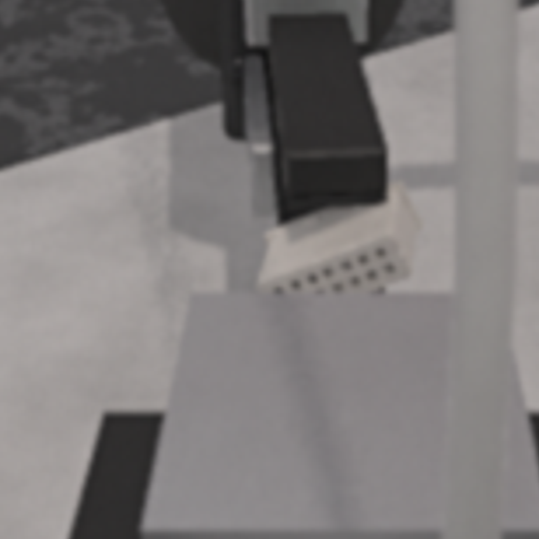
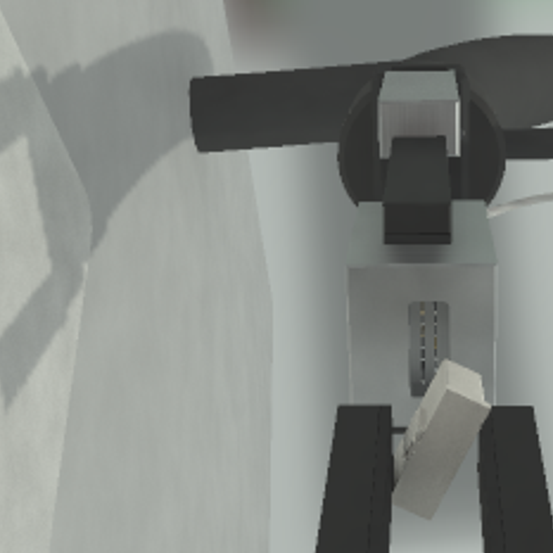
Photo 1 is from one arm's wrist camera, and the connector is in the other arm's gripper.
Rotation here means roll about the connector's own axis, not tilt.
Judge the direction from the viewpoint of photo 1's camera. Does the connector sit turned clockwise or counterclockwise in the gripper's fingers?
Counterclockwise

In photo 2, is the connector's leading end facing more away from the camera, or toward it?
Away

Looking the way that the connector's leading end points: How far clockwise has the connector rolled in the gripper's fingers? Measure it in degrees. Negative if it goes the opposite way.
26

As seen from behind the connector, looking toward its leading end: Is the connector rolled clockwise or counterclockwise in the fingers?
Clockwise
